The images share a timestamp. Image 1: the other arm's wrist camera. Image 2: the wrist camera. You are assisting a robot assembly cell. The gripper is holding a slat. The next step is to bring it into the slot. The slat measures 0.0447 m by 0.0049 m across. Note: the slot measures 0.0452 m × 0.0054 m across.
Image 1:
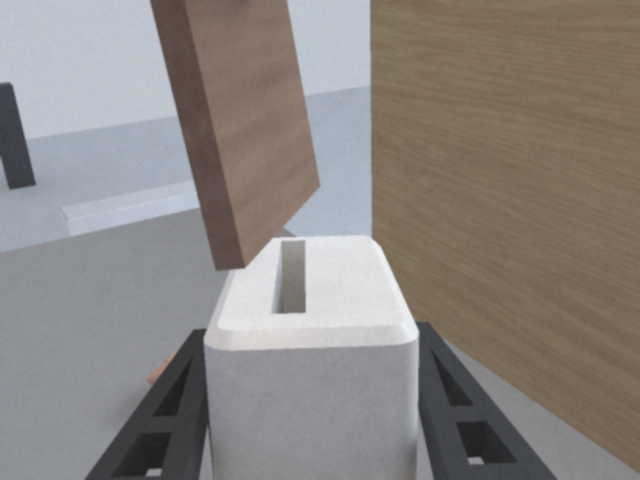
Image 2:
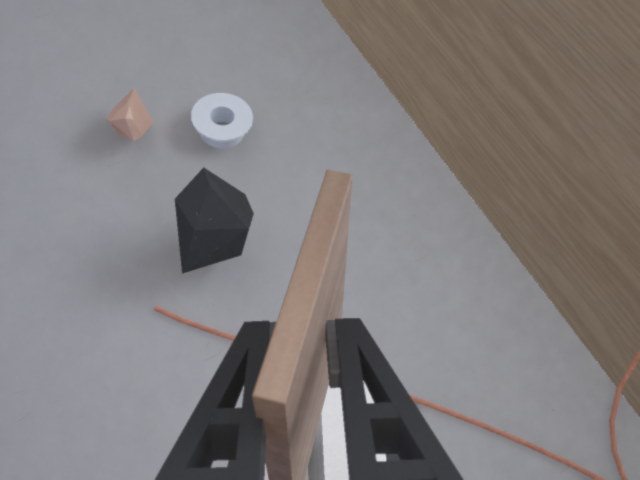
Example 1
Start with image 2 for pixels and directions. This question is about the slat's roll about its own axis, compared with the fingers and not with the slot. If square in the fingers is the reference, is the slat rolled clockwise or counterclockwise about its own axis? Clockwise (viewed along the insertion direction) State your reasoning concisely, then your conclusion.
Across its leading end, its midline runs from (300, 416) to (319, 421)
Square in the fingers, that would run from (300, 419) to (319, 418)
So it's rolled about 16° clockwise
Answer: clockwise
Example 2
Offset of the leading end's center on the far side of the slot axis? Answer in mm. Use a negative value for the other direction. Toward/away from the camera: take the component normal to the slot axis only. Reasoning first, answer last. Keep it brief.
Image 2: leading end at (309, 418), slot at (312, 426)
Image 1: leading end at (277, 222), slot at (291, 270)
Let g be the gap along the axis, d the offset away from image 2's camera, and s the offset to the right in image 2
s ≈ -1.1 mm
In image 2 it looks 1.4 mm out along the axis: 0.42 g + 0.91 d + 0.01 s = 1.4
In image 1 it looks 8.8 mm out along the axis: 0.96 g + 0.27 d - 0.11 s = 8.8
Solving: g = 9.9 mm, d = -3.0 mm
Answer: -3.0
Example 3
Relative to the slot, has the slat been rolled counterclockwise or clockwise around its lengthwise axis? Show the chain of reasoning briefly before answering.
Across its leading end, its midline runs from (300, 416) to (319, 421)
Matched to the slot, that would run from (300, 419) to (319, 418)
So it's rolled about 16° clockwise
Answer: clockwise
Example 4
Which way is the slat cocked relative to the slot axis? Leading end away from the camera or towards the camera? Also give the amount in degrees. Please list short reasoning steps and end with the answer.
Leading end at (309, 418)
50 mm back along its center line: (309, 319)
If it were straight, that would be at (349, 304)
The difference has a component of 25.3 px towards the camera
At about 4.48 px/mm, that's 25.3 / 4.48 = 5.6 mm
Its rear end leans asin(5.6 / 50) = 6° that way, so its leading end points away from the camera
Answer: away, 6 degrees
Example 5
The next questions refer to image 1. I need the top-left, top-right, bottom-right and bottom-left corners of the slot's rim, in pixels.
(280, 240), (305, 240), (305, 313), (270, 314)
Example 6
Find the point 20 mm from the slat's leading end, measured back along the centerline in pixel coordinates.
(254, 111)
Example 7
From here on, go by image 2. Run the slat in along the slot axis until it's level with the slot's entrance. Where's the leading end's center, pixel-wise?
(304, 435)
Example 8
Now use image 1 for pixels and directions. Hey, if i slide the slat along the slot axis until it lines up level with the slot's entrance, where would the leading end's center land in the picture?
(279, 274)
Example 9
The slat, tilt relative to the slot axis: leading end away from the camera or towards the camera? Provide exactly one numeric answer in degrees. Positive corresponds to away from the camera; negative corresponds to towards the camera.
+3
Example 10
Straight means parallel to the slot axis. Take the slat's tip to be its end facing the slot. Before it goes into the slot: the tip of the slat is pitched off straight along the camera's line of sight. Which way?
Away from the lens
